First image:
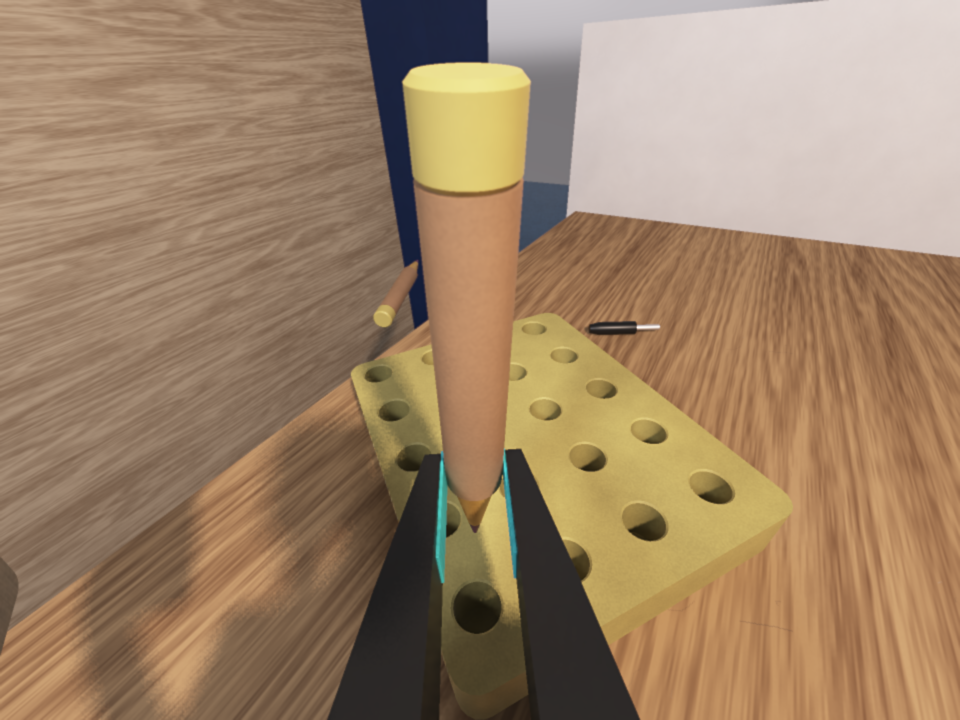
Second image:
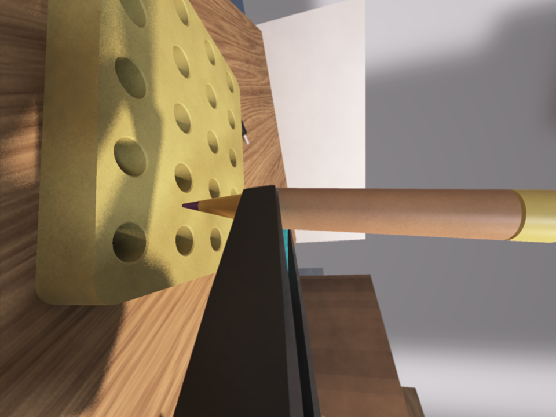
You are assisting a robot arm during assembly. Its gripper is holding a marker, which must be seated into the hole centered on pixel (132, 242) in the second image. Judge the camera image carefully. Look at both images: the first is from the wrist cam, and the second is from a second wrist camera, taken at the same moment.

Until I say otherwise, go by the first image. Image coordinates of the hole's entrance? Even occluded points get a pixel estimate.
[477, 605]
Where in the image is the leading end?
[475, 530]
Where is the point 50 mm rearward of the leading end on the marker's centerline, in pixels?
[473, 438]
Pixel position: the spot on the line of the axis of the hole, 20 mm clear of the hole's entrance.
[474, 576]
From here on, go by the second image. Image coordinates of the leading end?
[183, 205]
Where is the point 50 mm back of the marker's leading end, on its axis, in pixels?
[303, 209]
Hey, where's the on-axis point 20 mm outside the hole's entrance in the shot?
[176, 239]
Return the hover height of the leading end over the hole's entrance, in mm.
18.5 mm
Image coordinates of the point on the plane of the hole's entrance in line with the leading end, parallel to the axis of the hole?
[144, 209]
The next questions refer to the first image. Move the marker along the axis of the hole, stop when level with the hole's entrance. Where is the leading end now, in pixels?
[477, 559]
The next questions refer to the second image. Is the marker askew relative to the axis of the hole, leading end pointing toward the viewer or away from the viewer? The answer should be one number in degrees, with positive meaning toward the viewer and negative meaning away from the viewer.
-1.2
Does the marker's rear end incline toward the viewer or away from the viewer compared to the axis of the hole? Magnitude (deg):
Toward, 1.2 deg
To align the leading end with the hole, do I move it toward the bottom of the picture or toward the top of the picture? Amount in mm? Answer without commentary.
Down, 13.1 mm
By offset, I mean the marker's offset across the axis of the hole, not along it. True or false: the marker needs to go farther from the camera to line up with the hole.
False
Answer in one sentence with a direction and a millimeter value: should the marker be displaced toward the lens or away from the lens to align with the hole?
It should be displaced 7.9 mm toward the lens.
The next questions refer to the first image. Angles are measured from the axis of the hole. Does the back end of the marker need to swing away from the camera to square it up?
Yes
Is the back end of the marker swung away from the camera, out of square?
No
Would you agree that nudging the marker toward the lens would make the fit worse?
No
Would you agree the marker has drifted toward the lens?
No
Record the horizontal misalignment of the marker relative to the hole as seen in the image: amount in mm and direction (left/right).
1.6 mm right
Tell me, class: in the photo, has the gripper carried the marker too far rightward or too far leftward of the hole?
It has carried it too far rightward.
